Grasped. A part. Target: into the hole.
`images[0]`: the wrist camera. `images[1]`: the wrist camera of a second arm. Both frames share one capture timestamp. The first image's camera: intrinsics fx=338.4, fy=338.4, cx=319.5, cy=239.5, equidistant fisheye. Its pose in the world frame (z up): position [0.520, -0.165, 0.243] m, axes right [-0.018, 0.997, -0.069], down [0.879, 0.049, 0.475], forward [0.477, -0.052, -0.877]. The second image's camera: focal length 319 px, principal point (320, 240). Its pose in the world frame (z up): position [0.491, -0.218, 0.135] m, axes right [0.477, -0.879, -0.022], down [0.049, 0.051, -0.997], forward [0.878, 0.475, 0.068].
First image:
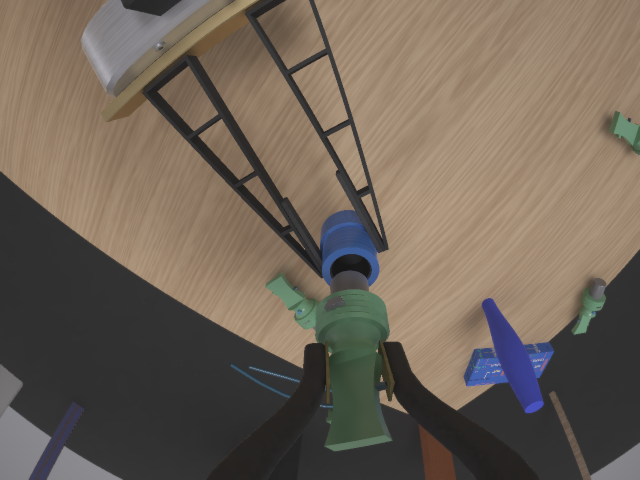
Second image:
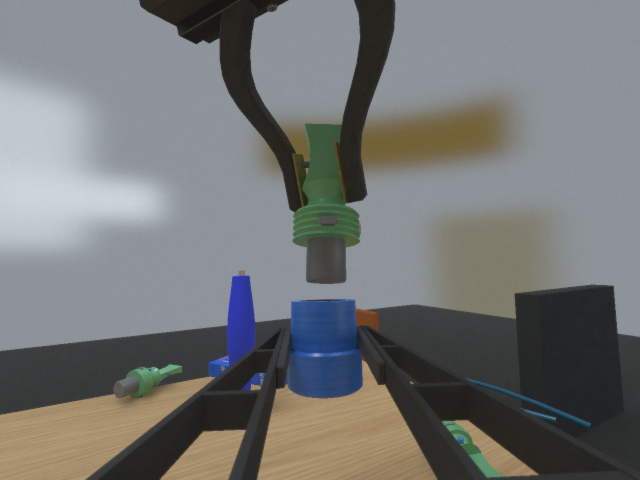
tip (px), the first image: (349, 283)
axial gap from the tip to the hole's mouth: 7.2 mm
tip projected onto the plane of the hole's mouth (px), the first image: (348, 273)
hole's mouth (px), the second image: (323, 300)
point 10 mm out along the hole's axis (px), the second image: (322, 274)
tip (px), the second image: (326, 281)
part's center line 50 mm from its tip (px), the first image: (355, 391)
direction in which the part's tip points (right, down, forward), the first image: [0.01, -0.62, 0.79]
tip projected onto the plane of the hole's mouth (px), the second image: (326, 300)
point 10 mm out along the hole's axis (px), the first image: (351, 286)
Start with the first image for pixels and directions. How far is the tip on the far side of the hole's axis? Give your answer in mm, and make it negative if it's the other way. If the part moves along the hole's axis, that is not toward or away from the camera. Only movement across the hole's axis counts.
+1.0
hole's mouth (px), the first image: (350, 271)
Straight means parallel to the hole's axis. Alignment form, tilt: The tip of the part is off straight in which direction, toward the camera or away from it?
The tip is off straight by 6° toward the camera.
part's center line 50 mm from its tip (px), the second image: (326, 166)
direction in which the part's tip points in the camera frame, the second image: [-0.01, 0.97, -0.24]
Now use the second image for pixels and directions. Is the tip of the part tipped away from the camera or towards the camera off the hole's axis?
towards
